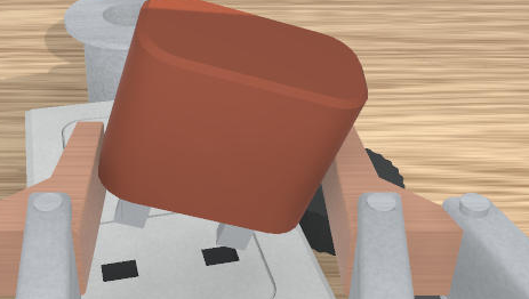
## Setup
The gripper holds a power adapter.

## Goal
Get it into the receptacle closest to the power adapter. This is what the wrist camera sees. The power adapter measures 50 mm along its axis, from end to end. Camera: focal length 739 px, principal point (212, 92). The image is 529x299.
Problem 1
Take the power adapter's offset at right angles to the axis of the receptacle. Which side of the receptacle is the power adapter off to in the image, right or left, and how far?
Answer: Right, 2 mm
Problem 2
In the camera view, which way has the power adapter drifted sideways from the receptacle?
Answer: To the right
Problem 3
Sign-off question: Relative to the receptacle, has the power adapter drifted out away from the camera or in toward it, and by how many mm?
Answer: Out away from the camera, 1 mm
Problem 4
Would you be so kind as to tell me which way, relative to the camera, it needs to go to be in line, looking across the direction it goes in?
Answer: Toward the camera
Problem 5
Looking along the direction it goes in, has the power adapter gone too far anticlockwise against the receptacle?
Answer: No
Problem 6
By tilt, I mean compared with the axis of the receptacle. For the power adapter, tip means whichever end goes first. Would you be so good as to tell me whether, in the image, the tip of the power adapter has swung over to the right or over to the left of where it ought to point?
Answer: It has swung 16° over to the left.
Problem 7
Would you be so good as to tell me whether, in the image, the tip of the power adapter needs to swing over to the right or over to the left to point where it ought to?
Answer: It needs to swing 16° over to the right.
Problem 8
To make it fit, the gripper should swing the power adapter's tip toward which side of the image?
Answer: Right
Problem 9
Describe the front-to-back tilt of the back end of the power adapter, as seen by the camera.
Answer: Leaning toward the camera
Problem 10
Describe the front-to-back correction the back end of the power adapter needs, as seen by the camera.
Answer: Leaning away from the camera
